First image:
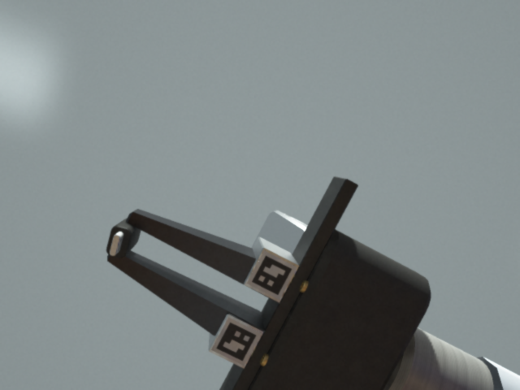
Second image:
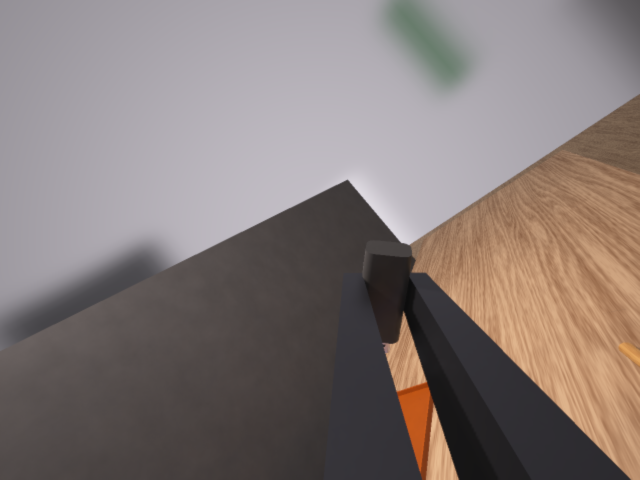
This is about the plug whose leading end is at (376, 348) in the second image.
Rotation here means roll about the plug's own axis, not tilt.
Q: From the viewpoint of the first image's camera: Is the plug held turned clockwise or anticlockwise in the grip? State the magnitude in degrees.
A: anticlockwise, 13°
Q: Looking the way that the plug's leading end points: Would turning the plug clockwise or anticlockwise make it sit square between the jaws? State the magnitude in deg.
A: anticlockwise, 13°
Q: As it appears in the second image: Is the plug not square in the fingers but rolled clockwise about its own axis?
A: yes
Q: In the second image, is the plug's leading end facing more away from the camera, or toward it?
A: away
